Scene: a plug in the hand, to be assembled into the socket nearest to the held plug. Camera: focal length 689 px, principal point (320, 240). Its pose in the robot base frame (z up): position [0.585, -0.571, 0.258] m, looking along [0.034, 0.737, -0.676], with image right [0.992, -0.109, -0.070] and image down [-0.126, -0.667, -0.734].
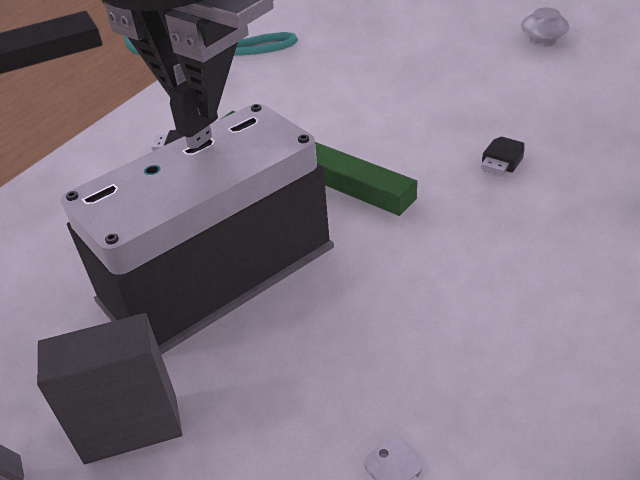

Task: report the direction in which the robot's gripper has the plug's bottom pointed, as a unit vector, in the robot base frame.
[0.00, 0.00, -1.00]
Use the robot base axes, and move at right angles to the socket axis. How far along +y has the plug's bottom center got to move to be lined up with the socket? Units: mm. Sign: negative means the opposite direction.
+0.7
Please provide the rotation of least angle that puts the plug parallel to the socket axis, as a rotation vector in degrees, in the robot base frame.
[0, 0, 0]
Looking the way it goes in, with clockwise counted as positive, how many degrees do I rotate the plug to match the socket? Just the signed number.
+13.7
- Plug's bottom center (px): (201, 141)
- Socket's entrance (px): (199, 146)
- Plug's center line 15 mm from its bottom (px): (195, 114)
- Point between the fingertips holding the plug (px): (196, 109)
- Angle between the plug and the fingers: 0.0°
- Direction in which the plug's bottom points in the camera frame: [0.07, 0.74, 0.67]
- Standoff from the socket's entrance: 3.3 mm
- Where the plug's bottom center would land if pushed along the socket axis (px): (202, 147)
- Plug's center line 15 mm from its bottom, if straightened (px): (195, 114)
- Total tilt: 0.1°
